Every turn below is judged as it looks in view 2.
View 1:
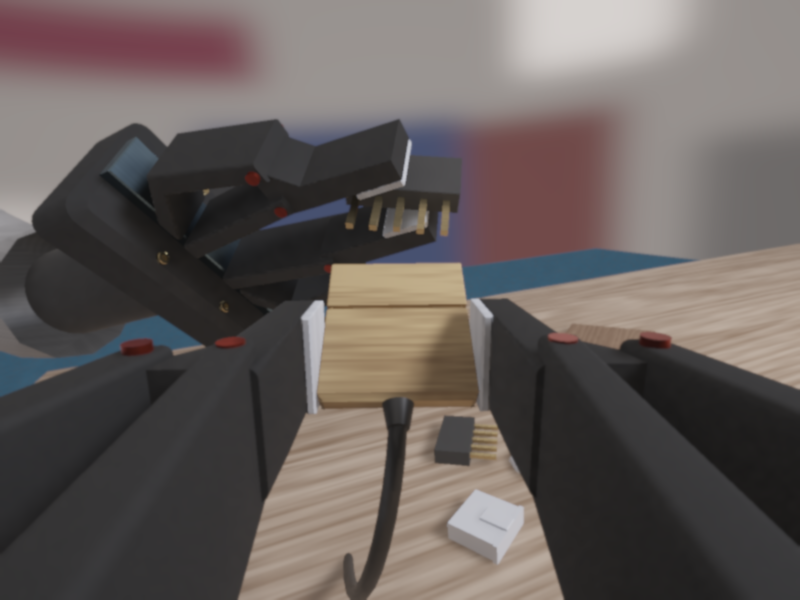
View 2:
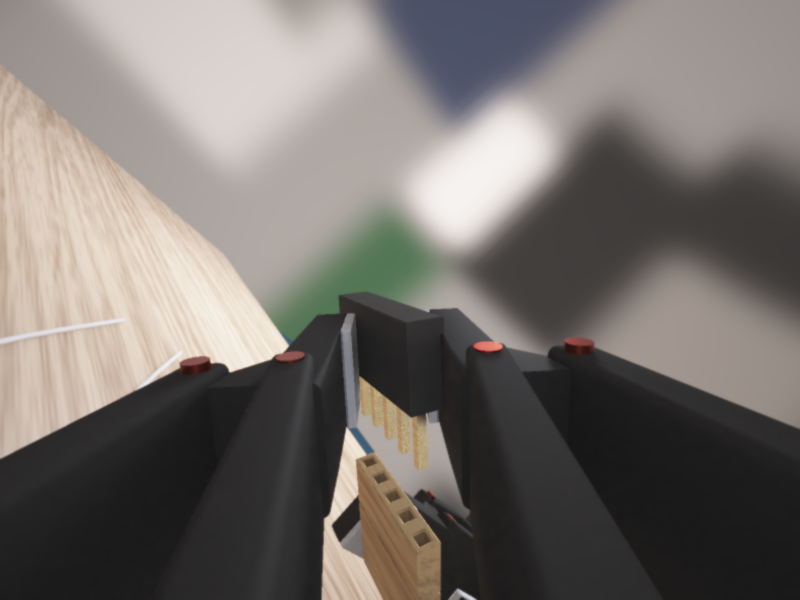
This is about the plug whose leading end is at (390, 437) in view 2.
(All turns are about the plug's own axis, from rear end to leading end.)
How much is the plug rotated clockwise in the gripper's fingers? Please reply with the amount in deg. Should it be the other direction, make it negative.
-25
